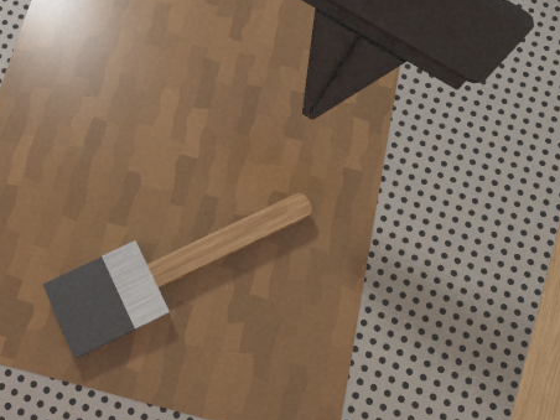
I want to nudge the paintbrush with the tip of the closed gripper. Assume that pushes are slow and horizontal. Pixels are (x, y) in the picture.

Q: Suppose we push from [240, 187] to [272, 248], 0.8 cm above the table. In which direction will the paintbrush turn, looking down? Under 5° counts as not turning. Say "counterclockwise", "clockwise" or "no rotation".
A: clockwise
